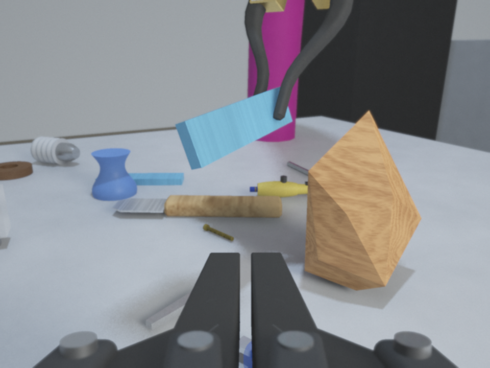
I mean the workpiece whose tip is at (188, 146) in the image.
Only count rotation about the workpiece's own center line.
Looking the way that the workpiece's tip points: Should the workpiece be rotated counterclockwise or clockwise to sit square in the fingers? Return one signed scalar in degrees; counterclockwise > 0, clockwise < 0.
18

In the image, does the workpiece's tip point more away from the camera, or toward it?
toward
